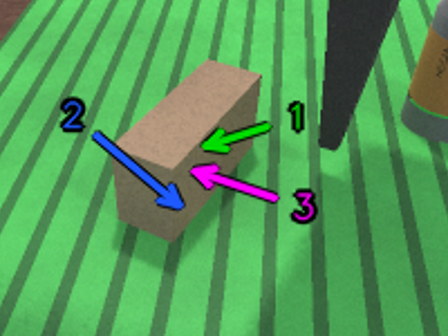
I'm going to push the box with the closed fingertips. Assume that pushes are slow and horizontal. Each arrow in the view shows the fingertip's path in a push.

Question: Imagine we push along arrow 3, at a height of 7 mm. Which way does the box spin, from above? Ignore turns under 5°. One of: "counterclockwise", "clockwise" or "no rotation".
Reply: no rotation
